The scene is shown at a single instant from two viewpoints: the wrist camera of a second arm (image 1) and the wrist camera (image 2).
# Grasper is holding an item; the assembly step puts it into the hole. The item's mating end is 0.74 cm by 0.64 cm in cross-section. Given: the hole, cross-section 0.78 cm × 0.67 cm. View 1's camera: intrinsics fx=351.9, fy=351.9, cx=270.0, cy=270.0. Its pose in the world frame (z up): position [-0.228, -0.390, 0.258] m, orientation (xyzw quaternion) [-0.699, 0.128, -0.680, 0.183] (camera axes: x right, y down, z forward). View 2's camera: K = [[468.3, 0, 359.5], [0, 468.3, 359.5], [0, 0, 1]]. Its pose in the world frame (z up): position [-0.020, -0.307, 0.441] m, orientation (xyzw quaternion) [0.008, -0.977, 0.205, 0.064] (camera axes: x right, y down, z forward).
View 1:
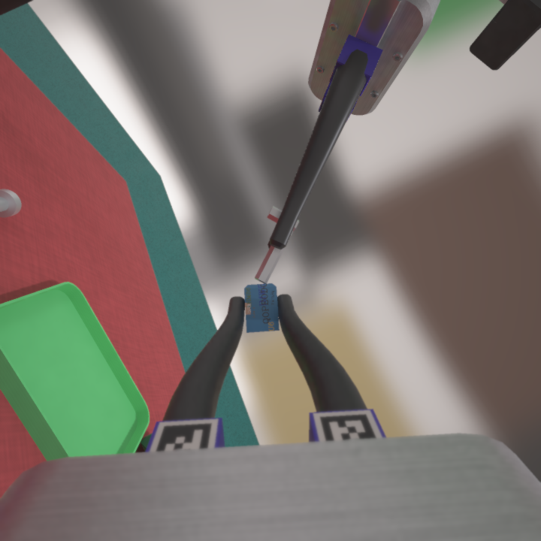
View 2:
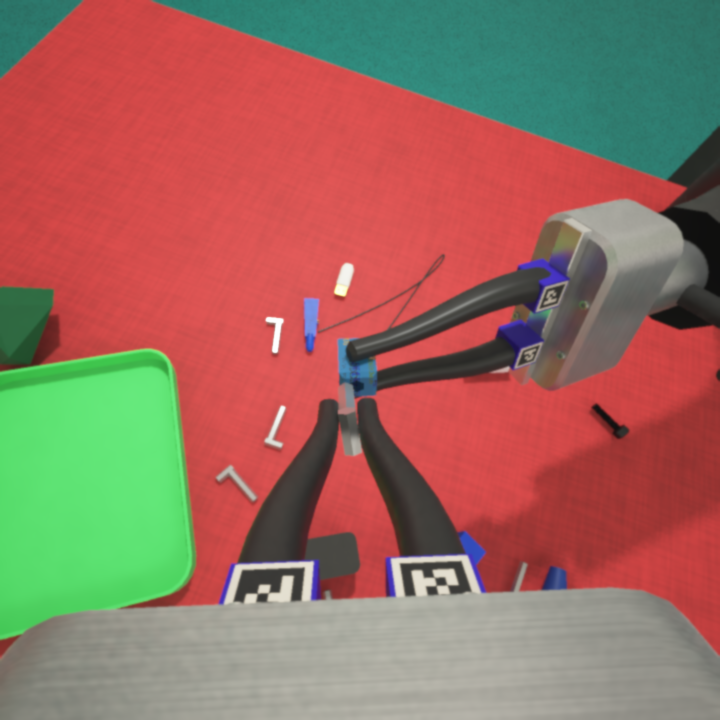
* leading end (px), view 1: (260, 281)
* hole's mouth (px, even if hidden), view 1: (260, 284)
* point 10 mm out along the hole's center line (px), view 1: (259, 265)
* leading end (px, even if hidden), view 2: (345, 389)
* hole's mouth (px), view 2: (356, 386)
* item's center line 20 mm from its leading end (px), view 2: (347, 405)
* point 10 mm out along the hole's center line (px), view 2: (357, 403)
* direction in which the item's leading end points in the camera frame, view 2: [-0.05, -0.25, 0.97]
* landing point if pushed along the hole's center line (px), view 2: (345, 386)
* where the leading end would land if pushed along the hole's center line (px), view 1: (260, 284)
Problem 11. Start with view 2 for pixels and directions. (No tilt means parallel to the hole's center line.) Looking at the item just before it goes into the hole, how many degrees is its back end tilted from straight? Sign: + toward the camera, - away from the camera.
+31°
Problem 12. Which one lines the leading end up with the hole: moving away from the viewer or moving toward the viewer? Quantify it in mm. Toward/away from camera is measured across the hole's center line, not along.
away, 0.2 mm
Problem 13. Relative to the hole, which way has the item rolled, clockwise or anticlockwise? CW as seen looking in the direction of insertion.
anticlockwise
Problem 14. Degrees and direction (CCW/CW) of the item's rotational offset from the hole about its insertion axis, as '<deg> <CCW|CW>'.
7 CCW
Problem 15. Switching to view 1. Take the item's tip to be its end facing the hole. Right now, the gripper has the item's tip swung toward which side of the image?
Left
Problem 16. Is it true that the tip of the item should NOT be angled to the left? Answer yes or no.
yes
